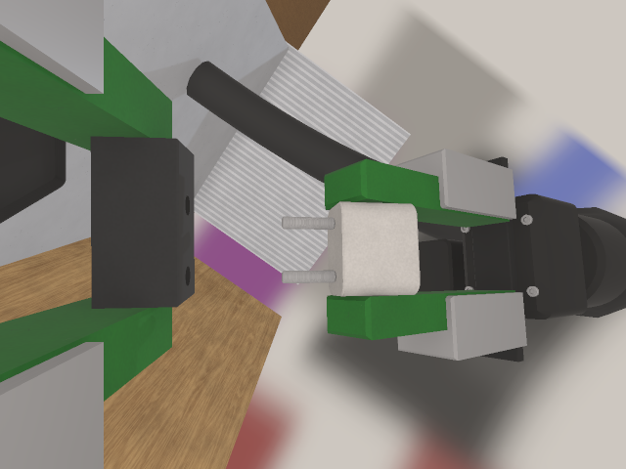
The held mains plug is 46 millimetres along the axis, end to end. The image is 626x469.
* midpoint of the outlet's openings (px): [187, 240]
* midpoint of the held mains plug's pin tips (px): [282, 249]
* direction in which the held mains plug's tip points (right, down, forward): [-0.98, -0.01, -0.19]
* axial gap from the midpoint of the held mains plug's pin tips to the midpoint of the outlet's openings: 25.8 mm
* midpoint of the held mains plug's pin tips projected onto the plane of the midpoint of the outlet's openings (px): [206, 249]
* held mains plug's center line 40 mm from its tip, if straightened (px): [394, 249]
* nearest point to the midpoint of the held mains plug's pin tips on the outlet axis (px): [284, 240]
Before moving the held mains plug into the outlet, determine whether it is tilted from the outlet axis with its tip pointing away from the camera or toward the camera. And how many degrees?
toward, 6°
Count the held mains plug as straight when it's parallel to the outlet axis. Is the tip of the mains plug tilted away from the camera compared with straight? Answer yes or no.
no
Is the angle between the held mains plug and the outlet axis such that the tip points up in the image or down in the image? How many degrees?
up, 1°
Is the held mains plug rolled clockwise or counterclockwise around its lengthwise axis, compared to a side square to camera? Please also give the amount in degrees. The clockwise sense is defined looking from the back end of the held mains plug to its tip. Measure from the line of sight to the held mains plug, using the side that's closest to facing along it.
clockwise, 5°
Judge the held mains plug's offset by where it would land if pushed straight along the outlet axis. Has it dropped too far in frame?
Yes
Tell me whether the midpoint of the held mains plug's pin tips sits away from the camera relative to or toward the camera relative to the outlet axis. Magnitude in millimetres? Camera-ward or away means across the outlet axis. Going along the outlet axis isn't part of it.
away, 28.0 mm
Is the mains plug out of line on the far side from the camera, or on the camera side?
On the far side from the camera, 28.0 mm.
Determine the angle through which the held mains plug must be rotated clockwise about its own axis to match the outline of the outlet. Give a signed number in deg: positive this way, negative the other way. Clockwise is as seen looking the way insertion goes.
-8
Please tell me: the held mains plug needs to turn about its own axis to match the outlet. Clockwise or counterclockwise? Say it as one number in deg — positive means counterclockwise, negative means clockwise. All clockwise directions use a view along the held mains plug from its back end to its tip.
8
